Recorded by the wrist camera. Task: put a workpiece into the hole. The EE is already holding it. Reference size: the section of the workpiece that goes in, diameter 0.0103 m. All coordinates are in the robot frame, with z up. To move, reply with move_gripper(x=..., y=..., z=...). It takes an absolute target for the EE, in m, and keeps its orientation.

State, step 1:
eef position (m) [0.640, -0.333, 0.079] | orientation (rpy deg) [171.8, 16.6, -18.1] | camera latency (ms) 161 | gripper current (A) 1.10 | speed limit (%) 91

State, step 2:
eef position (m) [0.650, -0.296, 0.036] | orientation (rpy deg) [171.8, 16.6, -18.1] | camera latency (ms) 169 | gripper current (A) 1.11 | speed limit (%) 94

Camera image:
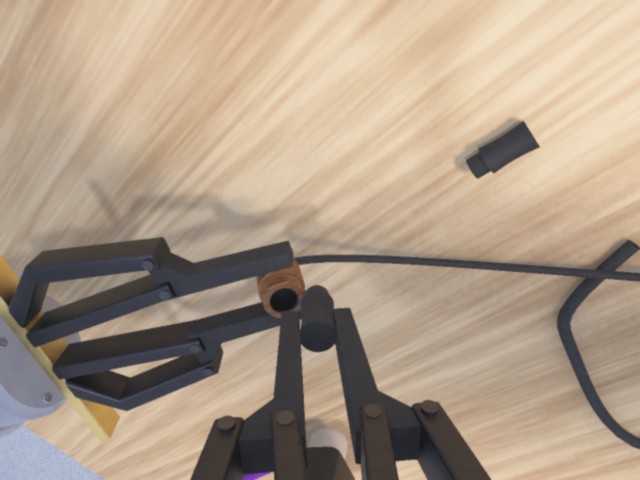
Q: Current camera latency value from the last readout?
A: 169 ms
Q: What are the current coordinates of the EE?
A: [0.650, -0.296, 0.036]
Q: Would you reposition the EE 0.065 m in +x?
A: move_gripper(x=0.715, y=-0.296, z=0.036)
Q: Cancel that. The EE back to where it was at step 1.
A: move_gripper(x=0.640, y=-0.333, z=0.079)
